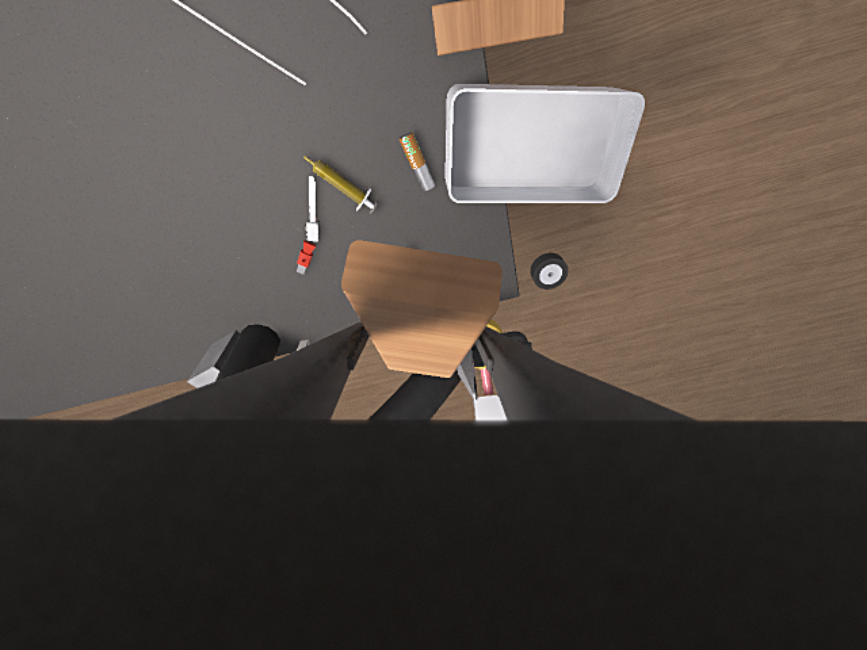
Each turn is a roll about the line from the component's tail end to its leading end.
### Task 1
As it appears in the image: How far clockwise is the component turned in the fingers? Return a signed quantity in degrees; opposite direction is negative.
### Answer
8
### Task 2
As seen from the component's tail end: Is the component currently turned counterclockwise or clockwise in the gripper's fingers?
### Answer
Clockwise
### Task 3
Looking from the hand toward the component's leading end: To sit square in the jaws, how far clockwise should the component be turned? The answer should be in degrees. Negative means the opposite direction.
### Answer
-8
